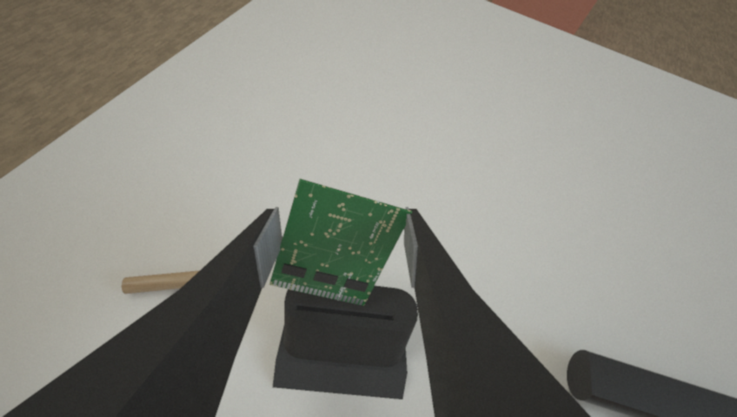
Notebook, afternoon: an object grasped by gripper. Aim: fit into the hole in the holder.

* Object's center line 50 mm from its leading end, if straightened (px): [326, 211]
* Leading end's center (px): [317, 294]

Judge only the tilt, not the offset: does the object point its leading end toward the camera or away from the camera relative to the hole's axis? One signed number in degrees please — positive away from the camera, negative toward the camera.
-6

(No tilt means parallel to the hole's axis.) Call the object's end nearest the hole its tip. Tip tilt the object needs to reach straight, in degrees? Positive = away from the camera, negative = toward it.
+6°
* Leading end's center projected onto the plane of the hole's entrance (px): [317, 303]

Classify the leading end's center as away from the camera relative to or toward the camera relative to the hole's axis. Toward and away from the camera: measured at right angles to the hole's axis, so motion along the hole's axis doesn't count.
Away

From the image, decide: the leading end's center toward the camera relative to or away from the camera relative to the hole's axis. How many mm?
Away, 2.9 mm

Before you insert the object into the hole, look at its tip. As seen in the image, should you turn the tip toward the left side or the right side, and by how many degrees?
The right side, 11 degrees

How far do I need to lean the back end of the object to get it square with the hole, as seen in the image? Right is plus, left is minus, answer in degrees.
-11°
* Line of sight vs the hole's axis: 35°
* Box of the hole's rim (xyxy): [296, 304, 393, 319]
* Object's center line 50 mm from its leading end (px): [352, 208]
